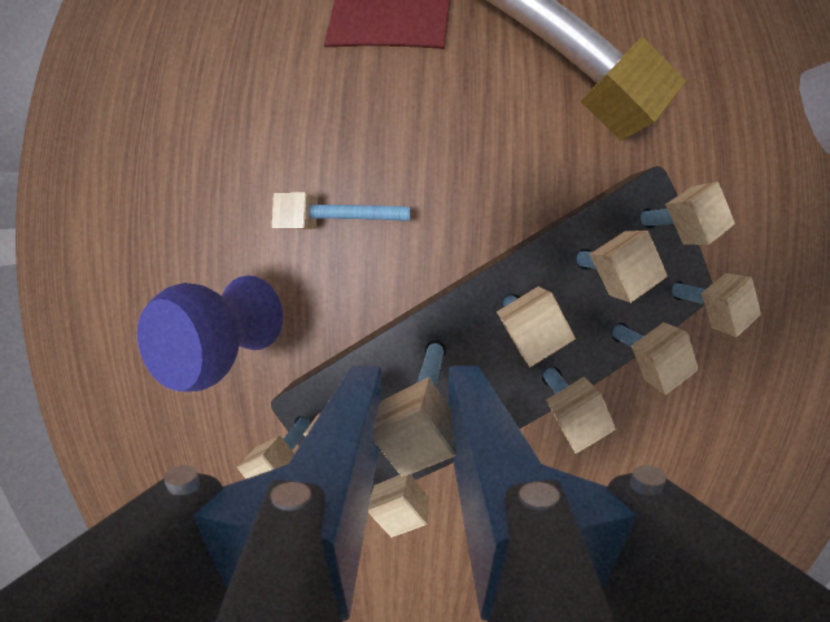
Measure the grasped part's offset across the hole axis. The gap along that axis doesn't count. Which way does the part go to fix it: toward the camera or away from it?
Away from the camera, 2 mm.
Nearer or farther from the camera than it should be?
nearer
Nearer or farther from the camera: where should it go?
farther
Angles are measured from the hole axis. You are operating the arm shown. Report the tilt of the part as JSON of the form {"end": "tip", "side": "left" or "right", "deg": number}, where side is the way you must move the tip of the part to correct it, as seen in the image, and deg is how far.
{"end": "tip", "side": "left", "deg": 3.3}
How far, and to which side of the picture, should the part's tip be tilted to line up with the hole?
3.3° to the left
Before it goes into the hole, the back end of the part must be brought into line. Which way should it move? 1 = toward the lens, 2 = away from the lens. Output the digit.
1
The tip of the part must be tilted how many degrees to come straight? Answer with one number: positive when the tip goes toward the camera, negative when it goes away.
-5.2°
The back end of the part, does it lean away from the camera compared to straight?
Yes
